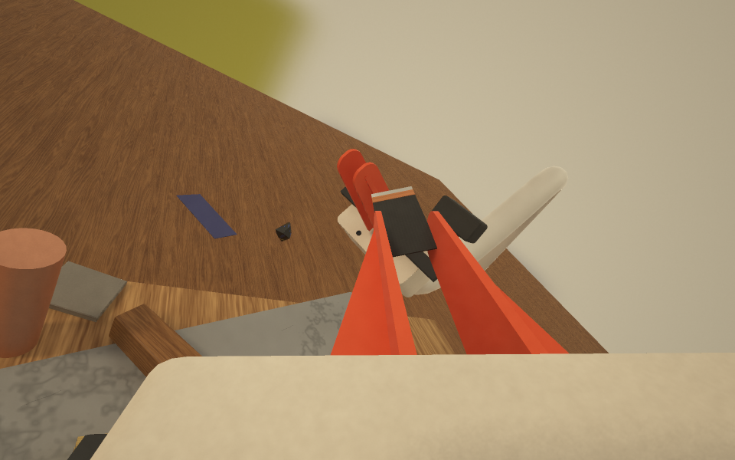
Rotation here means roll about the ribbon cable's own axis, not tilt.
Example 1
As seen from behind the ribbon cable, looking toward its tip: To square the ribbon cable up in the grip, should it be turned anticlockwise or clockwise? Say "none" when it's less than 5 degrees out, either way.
Clockwise
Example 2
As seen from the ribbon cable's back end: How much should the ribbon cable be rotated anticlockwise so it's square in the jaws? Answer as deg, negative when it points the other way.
-11.9
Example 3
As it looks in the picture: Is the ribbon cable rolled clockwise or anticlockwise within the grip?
Anticlockwise
